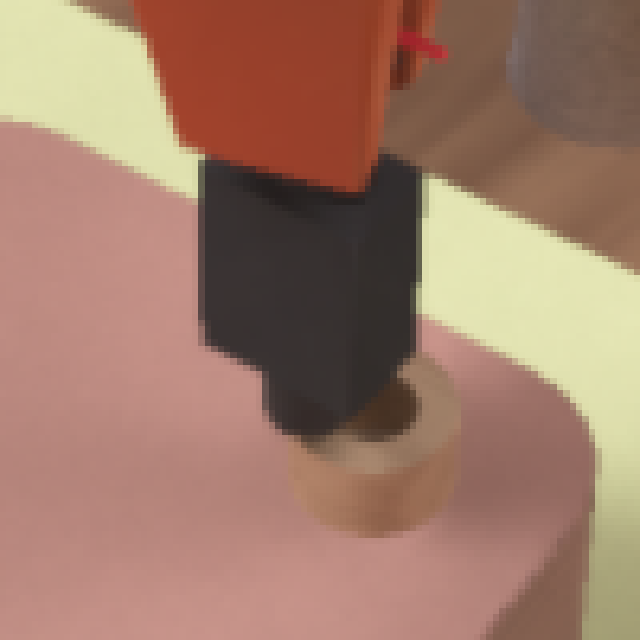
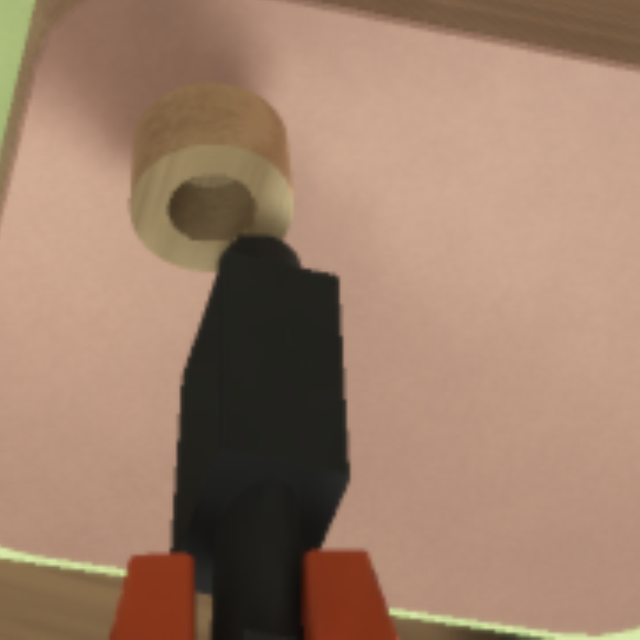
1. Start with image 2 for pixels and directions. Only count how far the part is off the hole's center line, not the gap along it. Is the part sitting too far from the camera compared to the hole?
Yes

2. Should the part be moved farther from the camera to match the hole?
No

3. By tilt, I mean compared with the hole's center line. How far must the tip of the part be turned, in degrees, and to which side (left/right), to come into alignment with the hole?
3 degrees, left

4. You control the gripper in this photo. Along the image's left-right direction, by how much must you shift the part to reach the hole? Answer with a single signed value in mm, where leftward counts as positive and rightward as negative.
+3.4 mm

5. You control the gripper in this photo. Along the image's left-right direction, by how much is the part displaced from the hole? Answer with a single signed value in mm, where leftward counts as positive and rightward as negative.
-3.4 mm
